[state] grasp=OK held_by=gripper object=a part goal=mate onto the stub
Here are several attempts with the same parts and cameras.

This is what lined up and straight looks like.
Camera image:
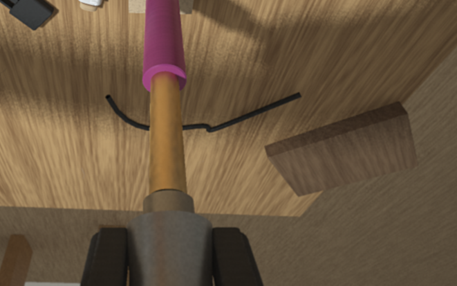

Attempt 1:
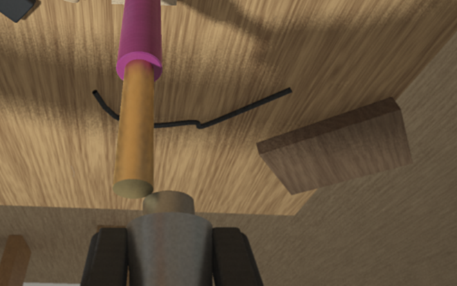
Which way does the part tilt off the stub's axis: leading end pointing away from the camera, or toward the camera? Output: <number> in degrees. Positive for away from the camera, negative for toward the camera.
-2
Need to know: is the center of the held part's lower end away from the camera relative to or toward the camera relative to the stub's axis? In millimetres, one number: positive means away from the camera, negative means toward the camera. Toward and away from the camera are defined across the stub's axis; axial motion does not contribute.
7.9

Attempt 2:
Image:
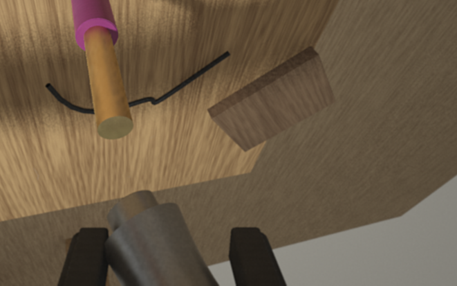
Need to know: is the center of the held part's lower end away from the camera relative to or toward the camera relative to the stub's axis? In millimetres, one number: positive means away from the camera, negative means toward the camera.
11.8

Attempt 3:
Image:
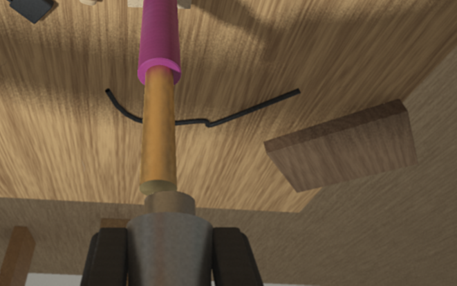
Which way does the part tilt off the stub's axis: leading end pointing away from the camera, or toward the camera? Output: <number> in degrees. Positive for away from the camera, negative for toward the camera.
-1
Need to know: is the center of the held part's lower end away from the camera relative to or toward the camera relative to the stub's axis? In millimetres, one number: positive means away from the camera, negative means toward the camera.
0.0

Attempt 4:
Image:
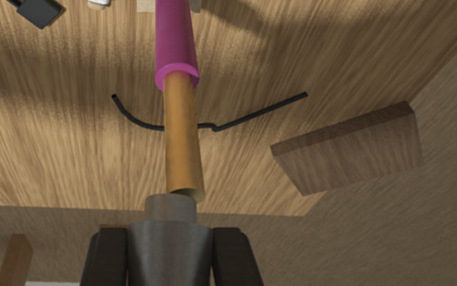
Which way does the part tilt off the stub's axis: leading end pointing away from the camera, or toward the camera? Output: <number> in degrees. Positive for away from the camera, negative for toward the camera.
-10
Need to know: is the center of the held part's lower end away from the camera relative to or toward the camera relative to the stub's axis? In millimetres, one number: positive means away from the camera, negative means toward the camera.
-1.6

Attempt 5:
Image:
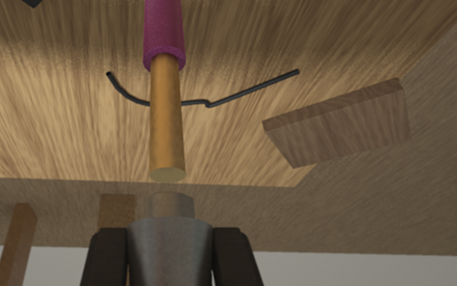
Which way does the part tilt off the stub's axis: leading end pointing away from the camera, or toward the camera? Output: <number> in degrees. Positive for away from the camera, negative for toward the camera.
-2
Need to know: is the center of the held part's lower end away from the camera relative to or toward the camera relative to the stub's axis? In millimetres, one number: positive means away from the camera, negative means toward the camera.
-2.5

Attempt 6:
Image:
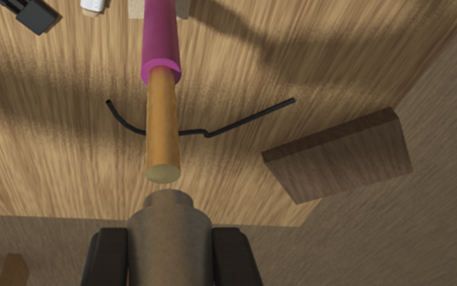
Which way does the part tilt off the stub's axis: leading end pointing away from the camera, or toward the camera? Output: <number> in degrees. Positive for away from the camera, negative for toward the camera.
6
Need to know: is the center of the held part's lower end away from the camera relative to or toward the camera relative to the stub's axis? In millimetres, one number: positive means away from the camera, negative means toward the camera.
0.0

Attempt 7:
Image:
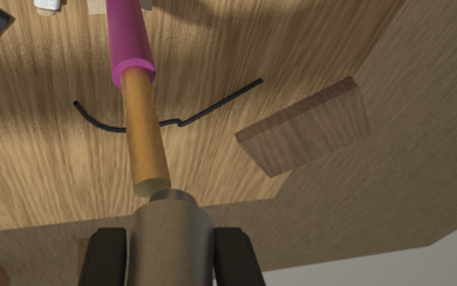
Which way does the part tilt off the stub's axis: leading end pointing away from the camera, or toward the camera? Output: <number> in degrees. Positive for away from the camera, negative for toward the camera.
16
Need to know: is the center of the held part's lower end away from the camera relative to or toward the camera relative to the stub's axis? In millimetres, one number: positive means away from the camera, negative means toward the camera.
6.7
